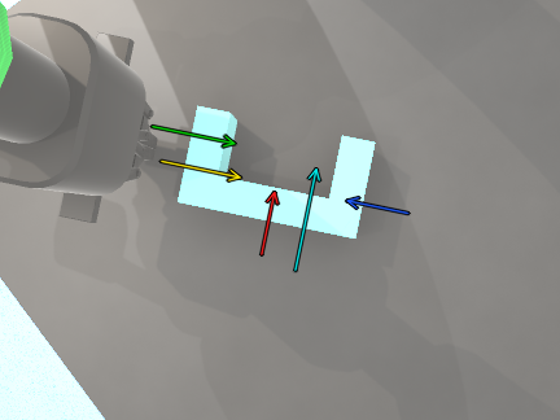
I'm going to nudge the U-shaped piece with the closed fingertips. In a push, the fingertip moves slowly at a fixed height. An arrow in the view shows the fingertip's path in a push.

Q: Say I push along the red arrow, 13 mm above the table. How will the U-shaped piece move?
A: It slides along with almost no turn.
